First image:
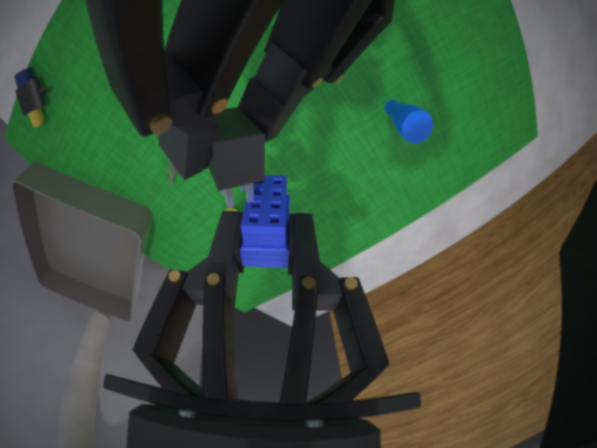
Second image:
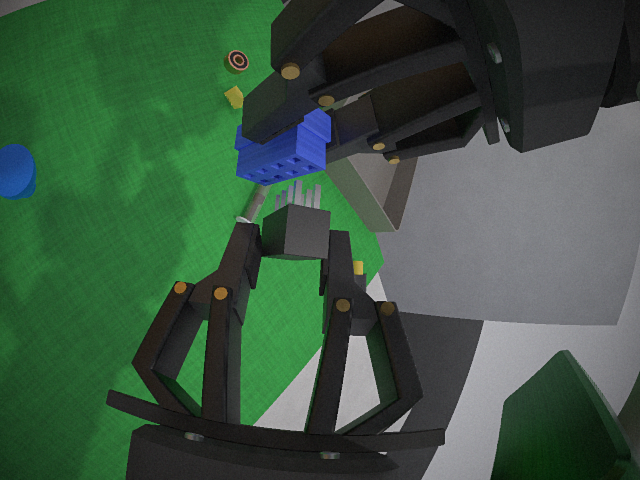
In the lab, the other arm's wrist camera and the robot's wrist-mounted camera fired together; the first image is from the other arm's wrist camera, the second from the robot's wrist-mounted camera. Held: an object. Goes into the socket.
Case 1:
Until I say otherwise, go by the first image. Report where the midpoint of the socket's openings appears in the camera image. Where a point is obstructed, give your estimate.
(266, 197)
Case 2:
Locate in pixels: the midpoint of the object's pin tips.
(231, 186)
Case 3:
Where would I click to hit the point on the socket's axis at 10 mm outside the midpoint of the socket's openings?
(265, 177)
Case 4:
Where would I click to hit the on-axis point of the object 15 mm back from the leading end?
(228, 154)
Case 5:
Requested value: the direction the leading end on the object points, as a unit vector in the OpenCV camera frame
[-0.05, 0.75, 0.66]
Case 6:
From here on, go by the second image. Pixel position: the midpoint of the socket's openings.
(278, 172)
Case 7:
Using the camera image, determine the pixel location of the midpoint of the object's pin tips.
(296, 190)
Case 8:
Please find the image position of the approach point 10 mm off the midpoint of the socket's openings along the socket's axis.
(276, 197)
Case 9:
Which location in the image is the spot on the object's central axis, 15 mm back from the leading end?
(292, 225)
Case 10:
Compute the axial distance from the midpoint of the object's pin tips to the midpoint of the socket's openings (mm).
2.6
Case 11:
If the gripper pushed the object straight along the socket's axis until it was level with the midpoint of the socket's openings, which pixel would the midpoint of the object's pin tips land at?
(296, 184)
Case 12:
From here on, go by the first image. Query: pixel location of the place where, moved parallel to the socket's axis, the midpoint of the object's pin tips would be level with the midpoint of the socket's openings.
(232, 191)
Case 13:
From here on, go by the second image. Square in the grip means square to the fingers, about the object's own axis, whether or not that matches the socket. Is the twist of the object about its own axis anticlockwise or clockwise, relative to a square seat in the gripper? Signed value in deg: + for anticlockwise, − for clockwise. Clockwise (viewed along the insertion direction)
-25
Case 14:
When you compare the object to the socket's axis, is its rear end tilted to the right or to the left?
left
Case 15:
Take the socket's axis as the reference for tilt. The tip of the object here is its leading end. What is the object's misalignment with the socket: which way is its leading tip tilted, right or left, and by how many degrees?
Right, 3 degrees
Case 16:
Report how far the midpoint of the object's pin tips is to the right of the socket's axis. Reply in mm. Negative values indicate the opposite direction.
+7.6
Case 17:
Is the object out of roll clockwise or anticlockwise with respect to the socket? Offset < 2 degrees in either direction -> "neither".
anticlockwise
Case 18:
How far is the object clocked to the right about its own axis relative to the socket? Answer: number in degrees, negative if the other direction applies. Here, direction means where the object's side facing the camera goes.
-26
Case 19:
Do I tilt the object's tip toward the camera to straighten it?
No.
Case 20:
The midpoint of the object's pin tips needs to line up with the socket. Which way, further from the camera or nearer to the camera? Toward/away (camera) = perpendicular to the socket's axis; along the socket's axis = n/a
nearer
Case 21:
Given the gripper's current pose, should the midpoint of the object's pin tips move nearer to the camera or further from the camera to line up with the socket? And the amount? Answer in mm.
13.3 mm nearer
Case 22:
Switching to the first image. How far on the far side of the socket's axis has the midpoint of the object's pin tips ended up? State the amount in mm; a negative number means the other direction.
+6.4
